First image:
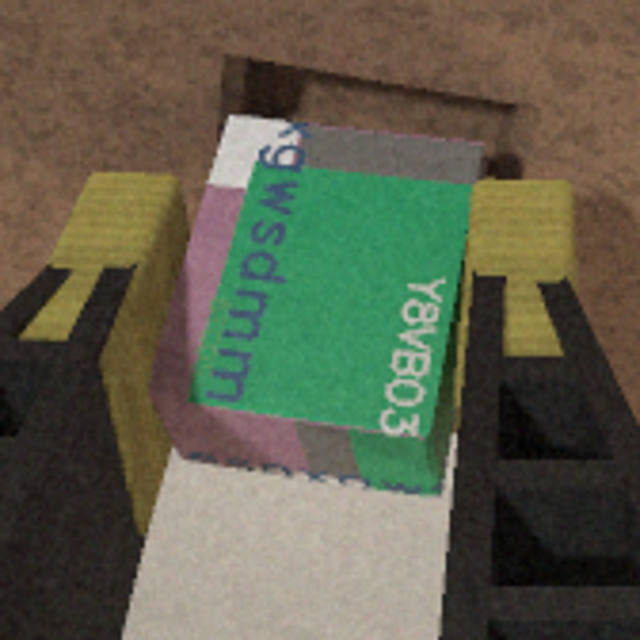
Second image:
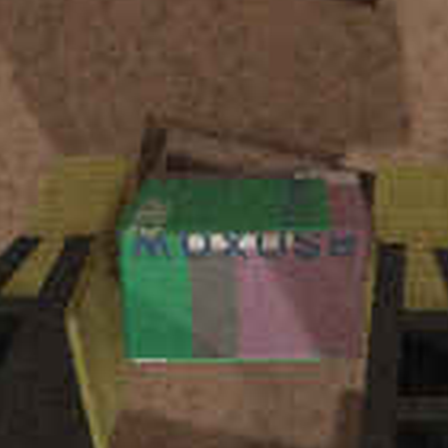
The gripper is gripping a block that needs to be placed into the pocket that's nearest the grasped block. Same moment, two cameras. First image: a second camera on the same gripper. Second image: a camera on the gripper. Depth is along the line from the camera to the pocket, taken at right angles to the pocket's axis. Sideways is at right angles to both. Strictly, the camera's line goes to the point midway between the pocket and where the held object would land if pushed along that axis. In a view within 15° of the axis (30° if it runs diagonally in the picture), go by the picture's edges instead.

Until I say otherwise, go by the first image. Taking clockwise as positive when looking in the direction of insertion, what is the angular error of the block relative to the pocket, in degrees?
-12°

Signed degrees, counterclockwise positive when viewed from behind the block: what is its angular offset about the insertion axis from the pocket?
+12

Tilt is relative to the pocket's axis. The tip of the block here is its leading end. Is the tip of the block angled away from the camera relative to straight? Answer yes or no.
no

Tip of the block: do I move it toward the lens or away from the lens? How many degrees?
Away from the lens, 4°

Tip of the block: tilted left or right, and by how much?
Right by 4°

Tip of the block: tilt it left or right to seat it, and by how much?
Left by 4°

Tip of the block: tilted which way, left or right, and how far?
4° to the right
